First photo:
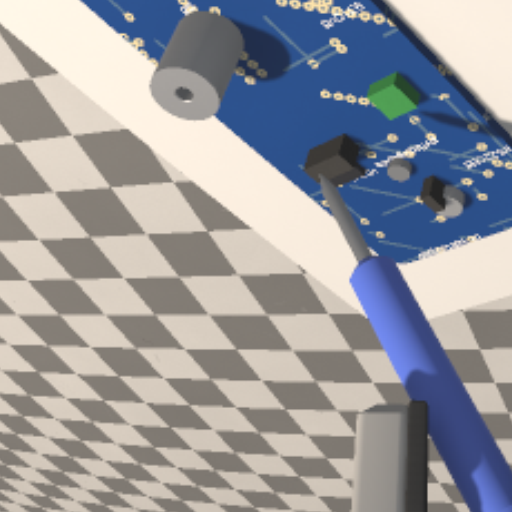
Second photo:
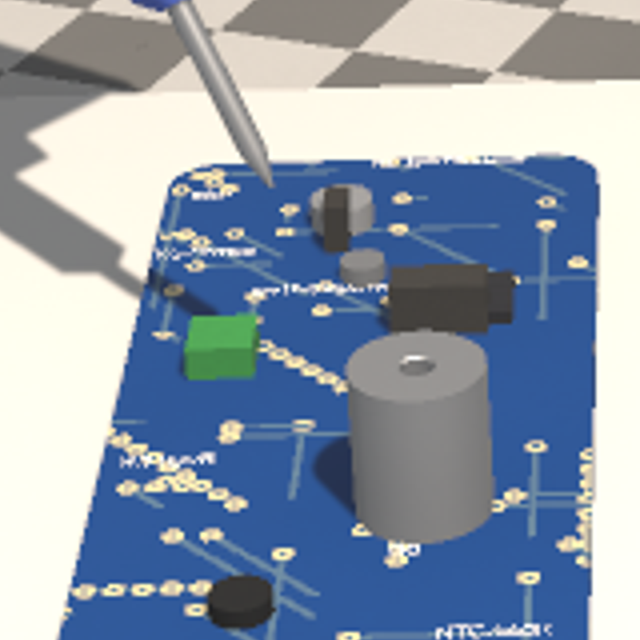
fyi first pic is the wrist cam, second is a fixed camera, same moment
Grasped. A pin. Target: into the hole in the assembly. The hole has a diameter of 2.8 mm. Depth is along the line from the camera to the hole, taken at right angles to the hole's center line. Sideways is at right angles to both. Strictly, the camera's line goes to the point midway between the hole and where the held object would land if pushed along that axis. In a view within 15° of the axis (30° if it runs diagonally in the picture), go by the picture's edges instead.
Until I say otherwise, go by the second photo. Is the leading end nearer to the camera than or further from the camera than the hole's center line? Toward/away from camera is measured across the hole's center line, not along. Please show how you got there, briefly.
The second photo: leading end at (272, 188), hole at (416, 365)
The first photo: leading end at (320, 174), hole at (184, 94)
Let g be the gap along the axis, d the offset away from the second photo's camera, and s the offset to the right in the second photo
s ≈ -10.9 mm
In the second photo it looks 16.0 mm out along the axis: 0.87 g + 0.5 d + 0.01 s = 16.0
In the first photo it looks 23.6 mm across the axis (right is positive): 0.95 d - 0.31 s = 23.6
Solving: g = 6.3 mm, d = 21.3 mm
=> further
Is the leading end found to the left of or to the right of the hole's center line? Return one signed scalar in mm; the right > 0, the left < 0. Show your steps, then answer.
Leading end at (272, 188), hole at (416, 365)
Gap along the axis ≈ 6.3 mm
Pushed straight in, it lands at (277, 253)
Its miss has a component of 130.5 px to the left
Scale that way ≈ 12.02 px/mm
Offset = 130.5 / 12.02 = 10.9 mm
=> -10.9
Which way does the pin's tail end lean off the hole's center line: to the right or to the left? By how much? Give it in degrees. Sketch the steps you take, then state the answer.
Leading end at (272, 188)
10 mm back along its center line: (219, 84)
If it were straight, that would be at (264, 83)
The difference has a component of 45.9 px to the left
At about 11.89 px/mm, that's 45.9 / 11.89 = 3.9 mm
Its tail end leans asin(3.9 / 10) = 23° that way, so its leading end points to the right
=> 23° left
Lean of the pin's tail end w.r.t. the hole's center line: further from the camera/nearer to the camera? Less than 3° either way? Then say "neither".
further
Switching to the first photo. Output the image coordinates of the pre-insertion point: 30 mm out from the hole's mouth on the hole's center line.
(116, 250)
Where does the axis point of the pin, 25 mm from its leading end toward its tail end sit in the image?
(389, 303)
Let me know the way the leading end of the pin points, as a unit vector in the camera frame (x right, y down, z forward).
[-0.43, -0.72, 0.55]
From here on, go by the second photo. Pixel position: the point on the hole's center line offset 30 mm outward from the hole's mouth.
(395, 32)
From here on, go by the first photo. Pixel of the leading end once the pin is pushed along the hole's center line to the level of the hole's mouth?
(329, 143)
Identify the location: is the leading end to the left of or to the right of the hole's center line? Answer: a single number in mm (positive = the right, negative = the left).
23.9
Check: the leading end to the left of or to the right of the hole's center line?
right
